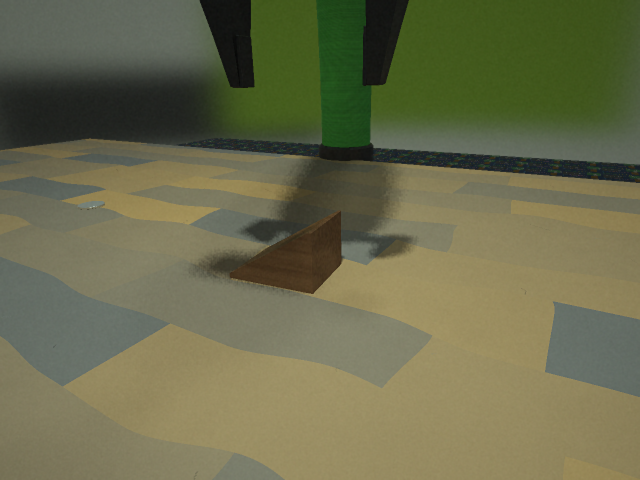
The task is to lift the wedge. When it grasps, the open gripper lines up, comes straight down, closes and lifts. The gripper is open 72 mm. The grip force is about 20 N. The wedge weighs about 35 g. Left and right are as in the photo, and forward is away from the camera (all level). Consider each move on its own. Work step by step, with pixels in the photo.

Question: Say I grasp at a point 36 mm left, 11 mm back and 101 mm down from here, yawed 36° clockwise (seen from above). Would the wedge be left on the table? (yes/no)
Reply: Open fingertips: (231, 242) and (276, 282)
Their height above the table: 14 mm
Way in: clear.
The fingers overlap it by 8 mm from their tips.
They meet a corner or a slope.
That's too steep for friction to hold.
Answer: yes

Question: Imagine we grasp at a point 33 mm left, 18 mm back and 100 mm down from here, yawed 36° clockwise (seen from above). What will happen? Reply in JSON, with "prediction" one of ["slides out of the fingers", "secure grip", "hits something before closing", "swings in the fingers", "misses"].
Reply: Open fingertips: (234, 245) and (282, 286)
Their height above the table: 15 mm
Way in: clear.
The fingers overlap it by 6 mm from their tips.
They meet a corner or a slope.
That's too steep for friction to hold.
Answer: {"prediction": "slides out of the fingers"}
